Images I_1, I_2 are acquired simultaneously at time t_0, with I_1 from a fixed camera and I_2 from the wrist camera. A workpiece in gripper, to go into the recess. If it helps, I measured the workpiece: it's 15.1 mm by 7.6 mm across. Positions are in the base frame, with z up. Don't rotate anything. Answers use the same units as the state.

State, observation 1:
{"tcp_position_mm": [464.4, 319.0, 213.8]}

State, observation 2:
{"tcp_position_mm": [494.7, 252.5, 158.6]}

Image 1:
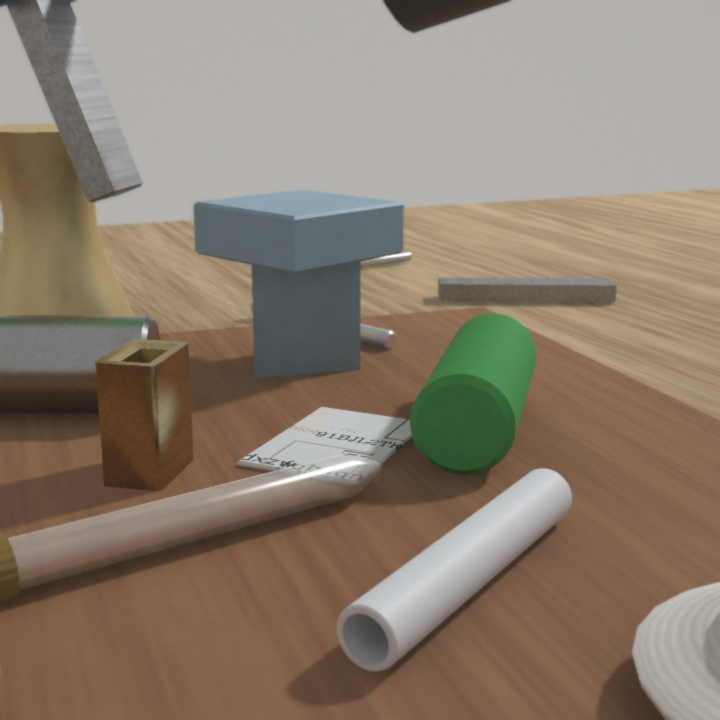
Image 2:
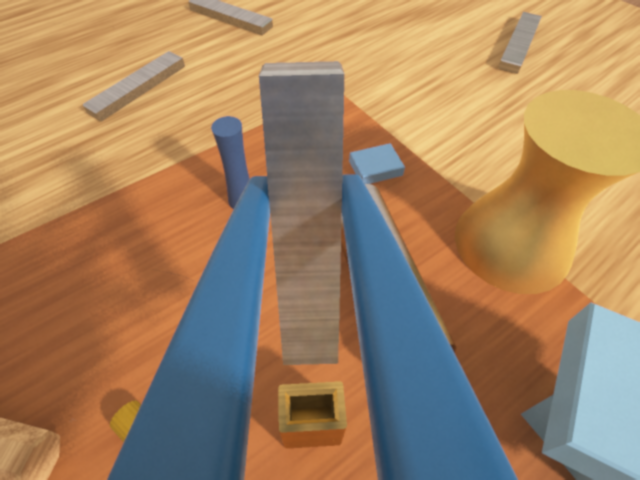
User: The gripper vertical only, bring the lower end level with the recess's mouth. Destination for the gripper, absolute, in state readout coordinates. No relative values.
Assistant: [494.7, 252.5, 119.2]

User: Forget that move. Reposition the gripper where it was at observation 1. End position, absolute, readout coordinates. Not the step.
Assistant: [464.4, 319.0, 213.8]
